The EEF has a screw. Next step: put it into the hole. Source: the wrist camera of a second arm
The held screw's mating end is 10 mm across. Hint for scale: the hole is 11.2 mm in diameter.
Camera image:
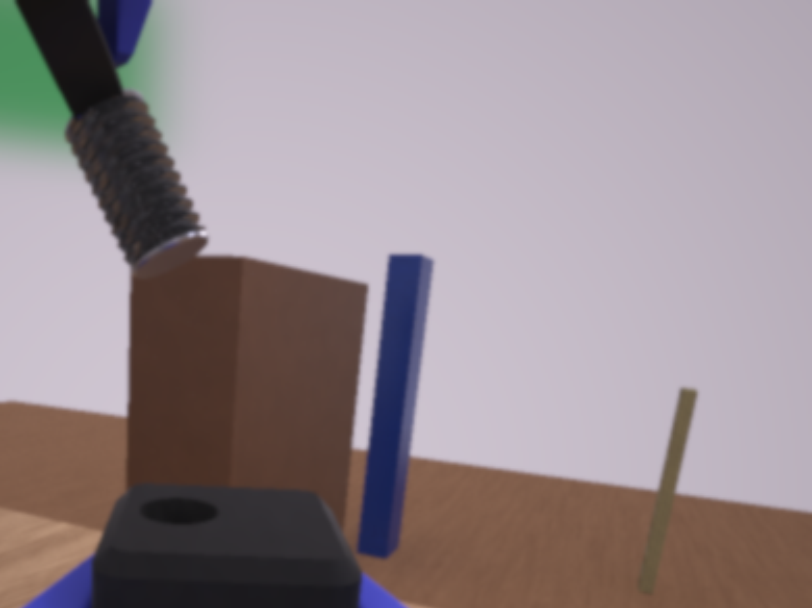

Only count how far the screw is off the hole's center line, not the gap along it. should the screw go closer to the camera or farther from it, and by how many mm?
farther from the camera, 9 mm
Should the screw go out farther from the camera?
Yes
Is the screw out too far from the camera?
No
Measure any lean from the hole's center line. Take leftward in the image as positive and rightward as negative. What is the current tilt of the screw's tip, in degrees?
-28°
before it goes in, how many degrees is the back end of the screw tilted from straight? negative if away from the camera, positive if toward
-15°
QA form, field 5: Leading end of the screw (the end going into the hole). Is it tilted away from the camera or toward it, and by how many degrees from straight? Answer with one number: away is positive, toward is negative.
-15°
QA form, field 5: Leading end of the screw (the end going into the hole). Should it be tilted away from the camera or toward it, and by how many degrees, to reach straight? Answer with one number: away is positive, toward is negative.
15°
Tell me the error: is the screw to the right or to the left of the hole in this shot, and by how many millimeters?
To the left, 2 millimeters
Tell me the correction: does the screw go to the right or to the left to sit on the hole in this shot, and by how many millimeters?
To the right, 2 millimeters
